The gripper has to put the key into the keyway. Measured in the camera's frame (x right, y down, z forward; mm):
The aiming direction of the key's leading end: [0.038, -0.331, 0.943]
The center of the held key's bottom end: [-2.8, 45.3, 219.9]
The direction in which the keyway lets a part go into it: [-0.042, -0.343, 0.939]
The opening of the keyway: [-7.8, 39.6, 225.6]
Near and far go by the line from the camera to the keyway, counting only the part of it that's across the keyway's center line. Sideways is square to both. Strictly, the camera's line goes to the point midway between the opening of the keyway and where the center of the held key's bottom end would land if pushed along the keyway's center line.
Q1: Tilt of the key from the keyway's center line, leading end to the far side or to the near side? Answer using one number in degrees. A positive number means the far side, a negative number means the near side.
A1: 0.8
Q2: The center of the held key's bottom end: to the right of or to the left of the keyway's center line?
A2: right
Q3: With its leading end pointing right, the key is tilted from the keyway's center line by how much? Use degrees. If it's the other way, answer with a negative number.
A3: 4.6
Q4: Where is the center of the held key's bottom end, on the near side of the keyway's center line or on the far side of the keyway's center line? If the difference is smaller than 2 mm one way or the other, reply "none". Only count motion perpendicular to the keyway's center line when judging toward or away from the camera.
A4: far side
